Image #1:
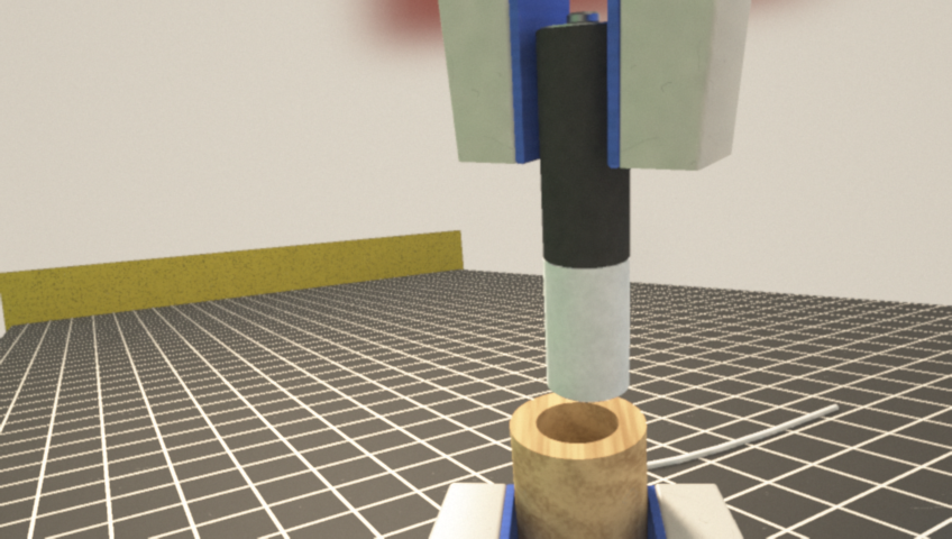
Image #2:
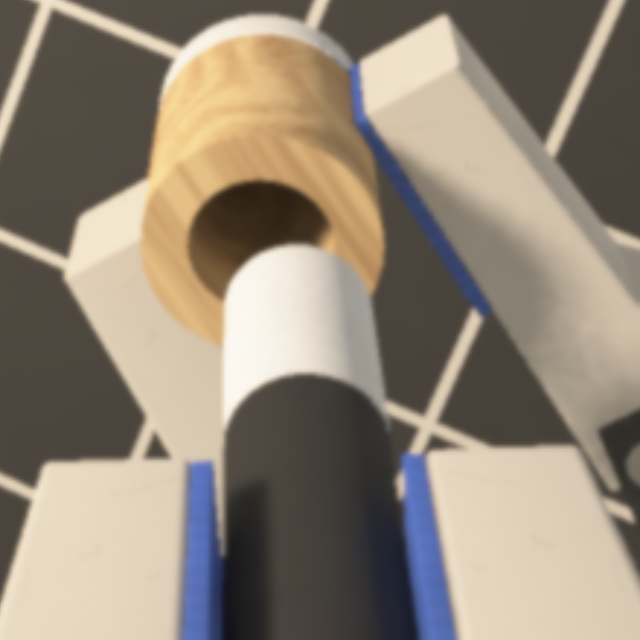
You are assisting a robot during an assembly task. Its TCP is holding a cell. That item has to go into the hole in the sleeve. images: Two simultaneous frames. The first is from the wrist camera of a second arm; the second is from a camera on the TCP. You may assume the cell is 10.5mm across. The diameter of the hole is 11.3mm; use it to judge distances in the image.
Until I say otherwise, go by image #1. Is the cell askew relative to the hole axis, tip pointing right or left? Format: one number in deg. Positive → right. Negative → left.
-1
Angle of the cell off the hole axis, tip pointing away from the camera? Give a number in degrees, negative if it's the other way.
0
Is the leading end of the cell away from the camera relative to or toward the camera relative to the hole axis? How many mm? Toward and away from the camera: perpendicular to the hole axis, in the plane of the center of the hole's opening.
toward, 2.6 mm
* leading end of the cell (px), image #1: (587, 384)
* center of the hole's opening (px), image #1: (577, 421)
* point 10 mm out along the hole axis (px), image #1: (574, 354)
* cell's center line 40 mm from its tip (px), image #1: (583, 62)
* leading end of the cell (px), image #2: (297, 308)
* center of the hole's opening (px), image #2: (260, 246)
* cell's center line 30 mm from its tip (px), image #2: (315, 573)
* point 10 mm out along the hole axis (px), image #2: (259, 312)
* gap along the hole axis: 6.8 mm
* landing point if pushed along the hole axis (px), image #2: (296, 264)
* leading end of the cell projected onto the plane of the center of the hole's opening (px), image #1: (589, 431)
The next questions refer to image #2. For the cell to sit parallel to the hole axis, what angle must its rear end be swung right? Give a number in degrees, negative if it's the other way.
-1
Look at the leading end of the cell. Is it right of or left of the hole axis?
right
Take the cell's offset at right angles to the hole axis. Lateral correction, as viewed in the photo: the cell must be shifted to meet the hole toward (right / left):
Left
